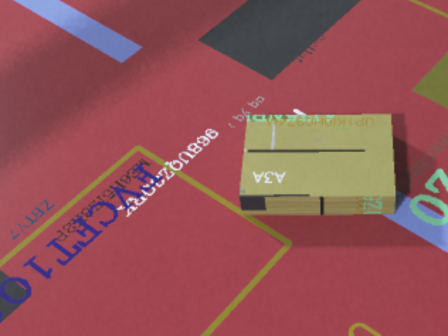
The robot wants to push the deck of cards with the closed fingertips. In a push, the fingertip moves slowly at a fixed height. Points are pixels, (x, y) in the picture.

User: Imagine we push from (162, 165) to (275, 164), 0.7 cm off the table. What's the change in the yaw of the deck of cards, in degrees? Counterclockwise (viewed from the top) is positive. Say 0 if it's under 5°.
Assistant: 0
